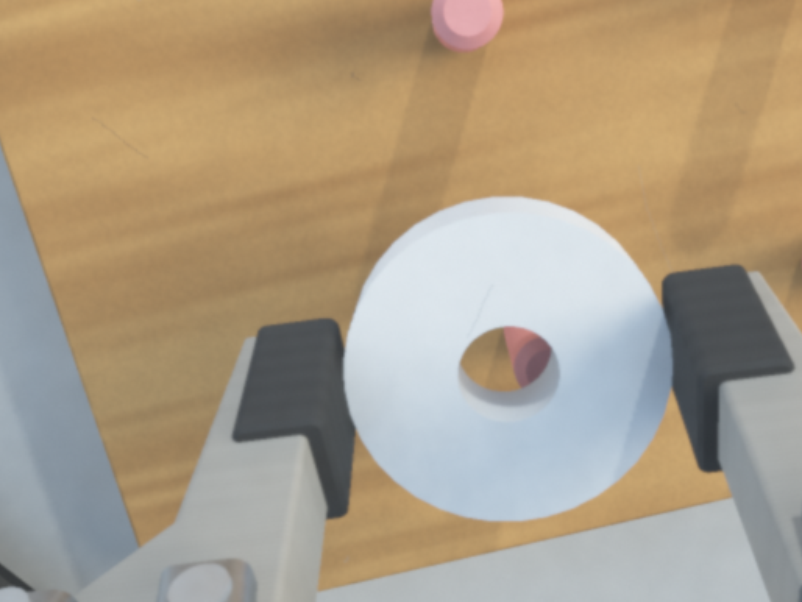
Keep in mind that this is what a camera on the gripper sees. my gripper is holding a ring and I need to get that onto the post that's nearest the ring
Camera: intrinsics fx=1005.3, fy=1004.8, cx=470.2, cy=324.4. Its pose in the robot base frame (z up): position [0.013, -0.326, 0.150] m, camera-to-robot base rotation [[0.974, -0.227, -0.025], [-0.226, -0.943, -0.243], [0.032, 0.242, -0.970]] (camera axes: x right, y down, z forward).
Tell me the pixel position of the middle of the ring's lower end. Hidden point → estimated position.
(504, 347)

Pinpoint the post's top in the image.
(547, 370)

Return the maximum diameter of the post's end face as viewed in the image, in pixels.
44

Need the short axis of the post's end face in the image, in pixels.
41

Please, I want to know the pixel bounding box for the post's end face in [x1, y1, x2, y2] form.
[526, 349, 569, 391]

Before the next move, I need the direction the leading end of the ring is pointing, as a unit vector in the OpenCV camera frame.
[-0.02, -0.31, 0.95]

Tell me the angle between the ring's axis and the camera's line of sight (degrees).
19

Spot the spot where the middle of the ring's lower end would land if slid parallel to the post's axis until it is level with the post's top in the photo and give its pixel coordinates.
(502, 339)

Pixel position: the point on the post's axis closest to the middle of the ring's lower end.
(550, 378)

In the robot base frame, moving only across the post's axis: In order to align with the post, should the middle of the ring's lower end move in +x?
Yes

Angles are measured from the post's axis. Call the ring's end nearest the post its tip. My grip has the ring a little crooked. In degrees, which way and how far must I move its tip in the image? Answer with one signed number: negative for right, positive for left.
2°

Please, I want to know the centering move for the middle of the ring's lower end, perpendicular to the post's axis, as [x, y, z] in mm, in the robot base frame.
[4.2, -4.8, 0.0]

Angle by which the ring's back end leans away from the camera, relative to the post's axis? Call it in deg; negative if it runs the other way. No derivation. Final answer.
+3

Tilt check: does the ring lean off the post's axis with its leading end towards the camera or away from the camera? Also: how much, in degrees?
3° towards

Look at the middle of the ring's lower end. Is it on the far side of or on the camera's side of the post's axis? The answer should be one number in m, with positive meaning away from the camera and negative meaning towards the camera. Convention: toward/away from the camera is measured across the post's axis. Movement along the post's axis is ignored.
-0.0051

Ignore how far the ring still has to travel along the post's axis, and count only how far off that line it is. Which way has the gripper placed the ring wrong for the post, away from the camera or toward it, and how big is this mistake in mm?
Toward the camera, 5.1 mm.

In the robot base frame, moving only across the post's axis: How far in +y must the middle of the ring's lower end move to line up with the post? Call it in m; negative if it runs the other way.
-0.0048
